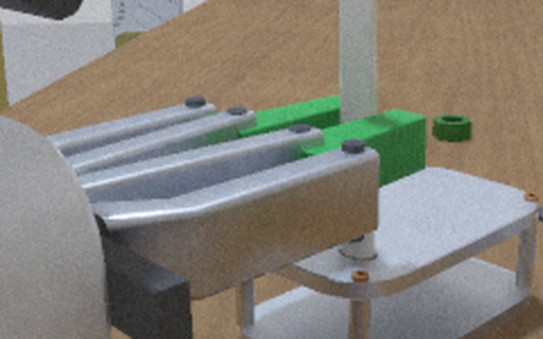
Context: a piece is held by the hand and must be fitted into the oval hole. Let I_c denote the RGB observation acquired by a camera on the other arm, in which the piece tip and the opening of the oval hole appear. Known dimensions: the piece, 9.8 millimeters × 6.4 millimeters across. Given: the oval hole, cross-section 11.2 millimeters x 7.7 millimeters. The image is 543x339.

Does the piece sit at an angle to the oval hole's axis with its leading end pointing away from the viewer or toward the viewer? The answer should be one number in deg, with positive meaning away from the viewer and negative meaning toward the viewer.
0.0
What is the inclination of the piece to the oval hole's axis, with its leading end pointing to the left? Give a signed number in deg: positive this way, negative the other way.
0.0
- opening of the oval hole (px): [357, 252]
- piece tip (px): [356, 252]
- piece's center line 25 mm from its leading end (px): [357, 153]
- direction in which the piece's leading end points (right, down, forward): [0.04, 0.94, 0.35]
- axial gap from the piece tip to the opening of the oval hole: 0.1 mm
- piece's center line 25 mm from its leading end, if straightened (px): [357, 153]
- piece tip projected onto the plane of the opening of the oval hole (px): [356, 253]
